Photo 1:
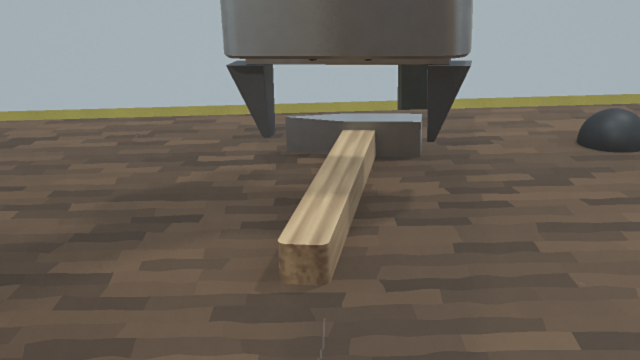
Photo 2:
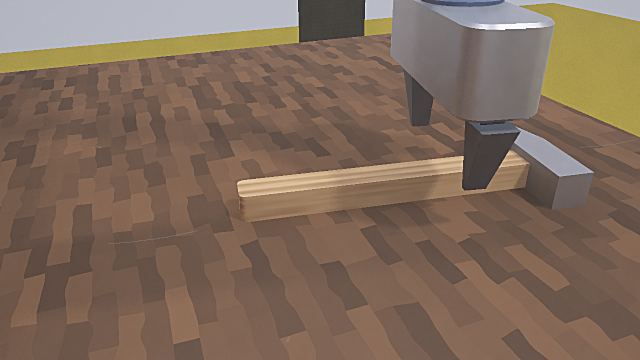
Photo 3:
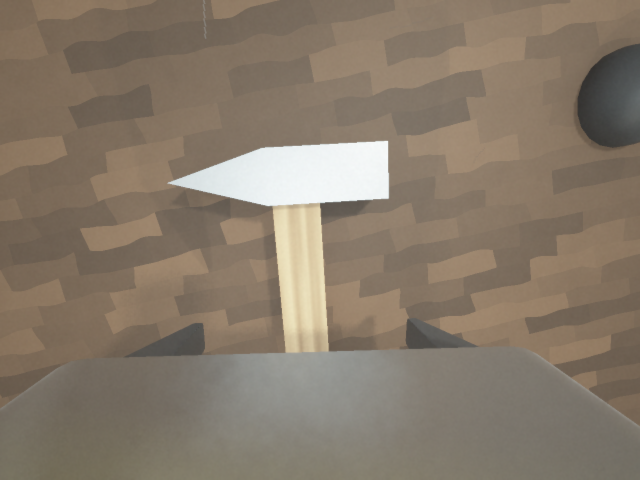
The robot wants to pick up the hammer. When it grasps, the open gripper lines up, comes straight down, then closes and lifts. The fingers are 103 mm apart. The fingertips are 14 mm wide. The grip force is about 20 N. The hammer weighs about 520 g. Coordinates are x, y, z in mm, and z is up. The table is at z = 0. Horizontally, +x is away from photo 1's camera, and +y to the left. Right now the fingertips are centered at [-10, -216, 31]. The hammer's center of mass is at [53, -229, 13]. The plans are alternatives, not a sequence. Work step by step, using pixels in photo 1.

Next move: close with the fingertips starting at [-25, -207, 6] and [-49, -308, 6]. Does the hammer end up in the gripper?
Open fingertips: [337, 181] and [503, 188]
Their height above the table: 6 mm
Way in: a finger hits the hammer at [338, 158].
Answer: No

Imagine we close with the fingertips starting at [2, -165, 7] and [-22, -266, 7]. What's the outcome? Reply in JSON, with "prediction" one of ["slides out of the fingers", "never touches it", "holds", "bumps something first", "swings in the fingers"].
Open fingertips: [274, 169] and [427, 175]
Their height above the table: 7 mm
Way in: clear.
The fingers overlap it by 13 mm from their tips.
Width at the pads: 24 mm
Once gripped, the pads press on it head-on.
Weight: about 520 g
Center of mass: [363, 139], 64 mm horizontally from the middle of where it's gripped
That's more twist than the pads can resist.
Answer: {"prediction": "swings in the fingers"}

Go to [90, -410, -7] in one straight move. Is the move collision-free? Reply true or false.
Path of the gripper's tip: [348, 137] to [586, 144]
Height above the table: 31 mm to -7 mm
After 66 mm, a finger hits the hammer at [358, 136].
Answer: false

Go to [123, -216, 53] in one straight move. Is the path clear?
Path of the gripper's tip: [348, 137] to [341, 72]
Height above the table: 31 mm to 53 mm
Nothing is in the way.
Answer: Yes
